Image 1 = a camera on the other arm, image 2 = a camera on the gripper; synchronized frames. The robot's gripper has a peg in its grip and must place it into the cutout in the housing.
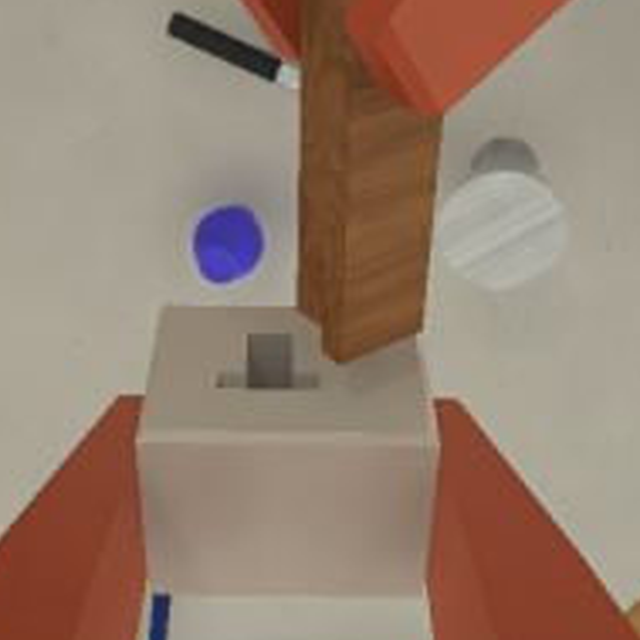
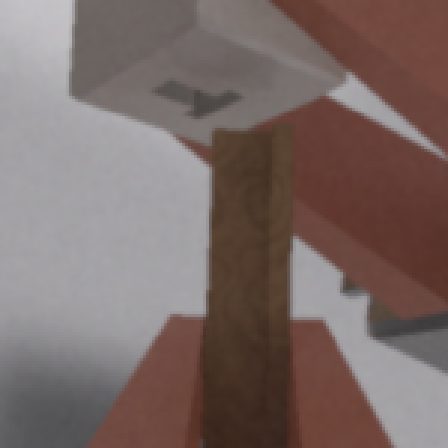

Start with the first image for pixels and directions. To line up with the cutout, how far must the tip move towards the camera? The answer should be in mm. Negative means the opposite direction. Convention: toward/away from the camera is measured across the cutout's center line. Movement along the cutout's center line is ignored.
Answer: -5.9

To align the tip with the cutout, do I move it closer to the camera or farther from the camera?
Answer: farther

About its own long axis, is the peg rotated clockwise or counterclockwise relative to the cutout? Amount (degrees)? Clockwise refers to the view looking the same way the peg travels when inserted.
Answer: counterclockwise, 37 degrees

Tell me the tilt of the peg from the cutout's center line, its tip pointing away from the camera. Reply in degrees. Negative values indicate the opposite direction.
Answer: 0

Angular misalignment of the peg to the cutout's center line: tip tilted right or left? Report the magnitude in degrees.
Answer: 0 degrees

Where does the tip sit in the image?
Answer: (347, 328)

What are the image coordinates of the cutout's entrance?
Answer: (269, 360)

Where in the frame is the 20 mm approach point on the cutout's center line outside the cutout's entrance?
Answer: (269, 235)

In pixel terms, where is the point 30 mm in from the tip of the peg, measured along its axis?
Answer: (358, 112)

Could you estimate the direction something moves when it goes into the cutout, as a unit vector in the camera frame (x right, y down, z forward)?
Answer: [-0.01, 0.79, 0.61]

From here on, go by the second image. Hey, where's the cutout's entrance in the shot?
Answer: (191, 97)

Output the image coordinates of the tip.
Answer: (251, 136)

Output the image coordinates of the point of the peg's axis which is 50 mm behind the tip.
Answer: (243, 407)

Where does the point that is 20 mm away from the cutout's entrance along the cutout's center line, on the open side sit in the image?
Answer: (187, 198)

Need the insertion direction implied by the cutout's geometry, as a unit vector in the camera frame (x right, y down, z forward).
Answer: [0.03, -0.98, 0.18]

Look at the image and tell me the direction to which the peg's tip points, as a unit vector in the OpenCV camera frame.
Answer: [0.03, -0.98, 0.18]

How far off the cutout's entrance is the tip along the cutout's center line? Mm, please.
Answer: 9.3 mm

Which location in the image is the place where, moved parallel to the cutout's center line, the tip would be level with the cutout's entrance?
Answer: (253, 88)

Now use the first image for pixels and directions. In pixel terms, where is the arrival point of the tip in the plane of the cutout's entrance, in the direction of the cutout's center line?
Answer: (344, 385)
